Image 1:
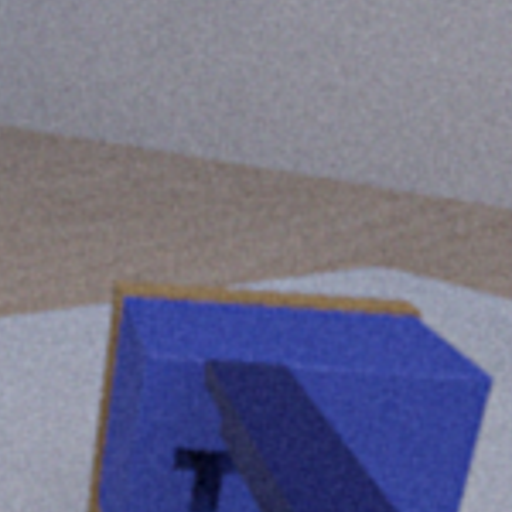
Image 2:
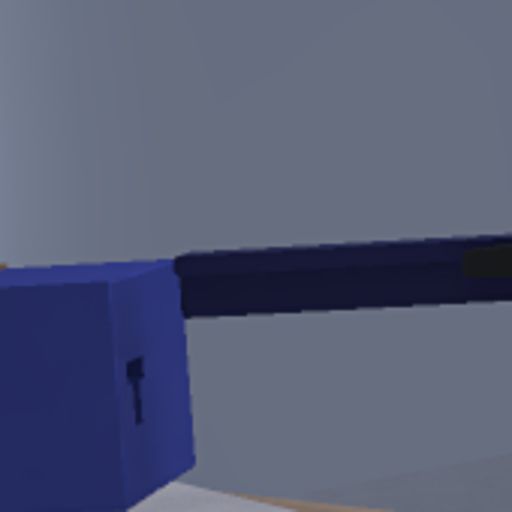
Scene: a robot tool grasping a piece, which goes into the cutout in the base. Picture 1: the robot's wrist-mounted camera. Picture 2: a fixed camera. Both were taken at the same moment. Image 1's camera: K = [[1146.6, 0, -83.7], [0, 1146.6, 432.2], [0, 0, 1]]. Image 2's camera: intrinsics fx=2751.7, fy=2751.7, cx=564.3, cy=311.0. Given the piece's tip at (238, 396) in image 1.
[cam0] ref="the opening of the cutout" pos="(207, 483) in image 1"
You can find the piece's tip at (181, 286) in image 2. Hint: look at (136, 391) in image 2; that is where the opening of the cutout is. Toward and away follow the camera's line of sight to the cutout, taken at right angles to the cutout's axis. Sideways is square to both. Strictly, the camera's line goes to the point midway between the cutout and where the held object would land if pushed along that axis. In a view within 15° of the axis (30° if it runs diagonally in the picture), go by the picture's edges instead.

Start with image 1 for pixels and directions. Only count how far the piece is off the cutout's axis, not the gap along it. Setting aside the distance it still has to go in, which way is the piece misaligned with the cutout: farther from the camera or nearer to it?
Nearer
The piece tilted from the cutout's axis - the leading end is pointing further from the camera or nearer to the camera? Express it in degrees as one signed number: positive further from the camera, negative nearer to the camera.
0
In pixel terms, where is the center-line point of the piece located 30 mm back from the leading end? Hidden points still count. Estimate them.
(286, 476)
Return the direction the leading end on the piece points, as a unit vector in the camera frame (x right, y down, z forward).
[0.06, -0.37, 0.93]
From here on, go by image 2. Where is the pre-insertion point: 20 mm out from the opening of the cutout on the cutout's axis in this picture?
(243, 386)
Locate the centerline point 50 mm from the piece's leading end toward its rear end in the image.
(451, 271)
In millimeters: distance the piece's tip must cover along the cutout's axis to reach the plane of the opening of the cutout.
9.8 mm
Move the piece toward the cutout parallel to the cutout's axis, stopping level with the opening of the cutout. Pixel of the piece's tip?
(129, 289)
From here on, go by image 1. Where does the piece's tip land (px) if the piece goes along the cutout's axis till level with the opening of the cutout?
(226, 375)
